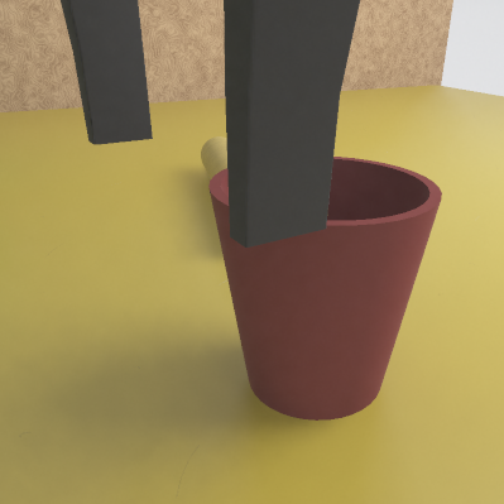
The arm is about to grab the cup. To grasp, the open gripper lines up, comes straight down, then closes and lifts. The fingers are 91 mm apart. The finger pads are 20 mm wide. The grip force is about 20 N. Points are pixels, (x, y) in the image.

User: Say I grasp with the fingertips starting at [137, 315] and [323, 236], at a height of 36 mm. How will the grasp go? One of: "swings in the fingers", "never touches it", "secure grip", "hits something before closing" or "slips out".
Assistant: slips out
